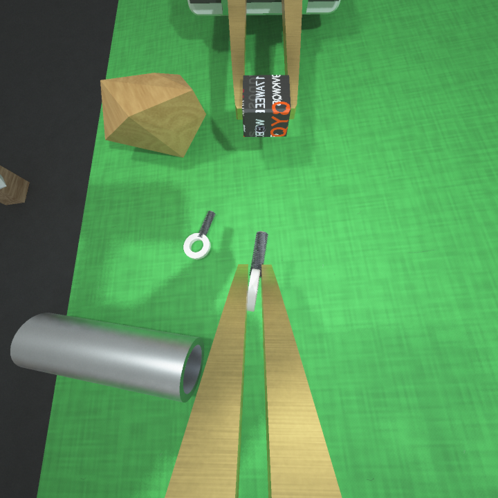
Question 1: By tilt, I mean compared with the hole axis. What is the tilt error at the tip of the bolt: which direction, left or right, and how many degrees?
Right, 9°
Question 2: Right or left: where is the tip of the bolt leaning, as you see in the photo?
right
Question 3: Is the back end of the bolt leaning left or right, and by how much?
Left, 9°
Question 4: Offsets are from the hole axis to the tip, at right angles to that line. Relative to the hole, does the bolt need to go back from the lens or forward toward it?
Back from the lens, 7 mm.
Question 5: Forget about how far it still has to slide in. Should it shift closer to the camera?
No
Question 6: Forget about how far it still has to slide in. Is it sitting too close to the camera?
Yes
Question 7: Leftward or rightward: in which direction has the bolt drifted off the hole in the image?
Rightward
